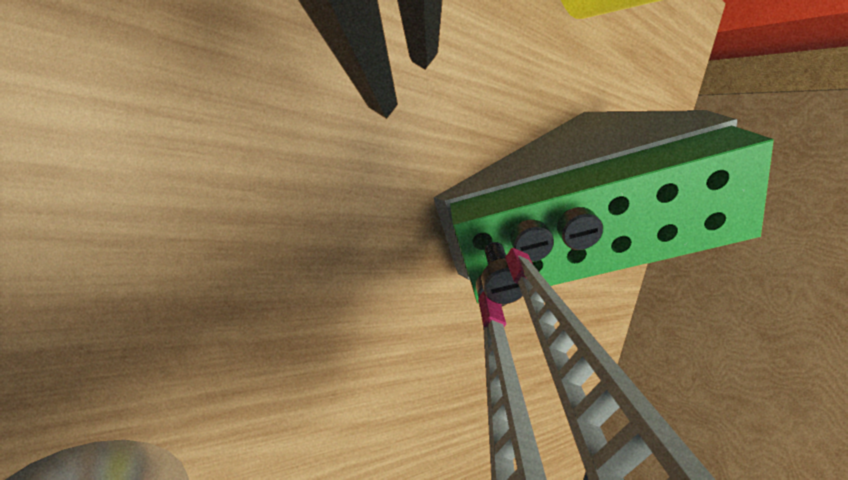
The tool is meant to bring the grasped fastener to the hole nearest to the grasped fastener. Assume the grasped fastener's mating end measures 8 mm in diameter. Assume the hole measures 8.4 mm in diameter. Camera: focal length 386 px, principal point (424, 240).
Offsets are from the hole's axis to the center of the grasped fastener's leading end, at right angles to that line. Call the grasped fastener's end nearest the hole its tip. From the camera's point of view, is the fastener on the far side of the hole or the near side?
The far side

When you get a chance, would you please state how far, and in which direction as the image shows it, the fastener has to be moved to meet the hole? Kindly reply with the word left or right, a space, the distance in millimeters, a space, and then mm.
left 3.5 mm

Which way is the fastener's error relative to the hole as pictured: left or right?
Right
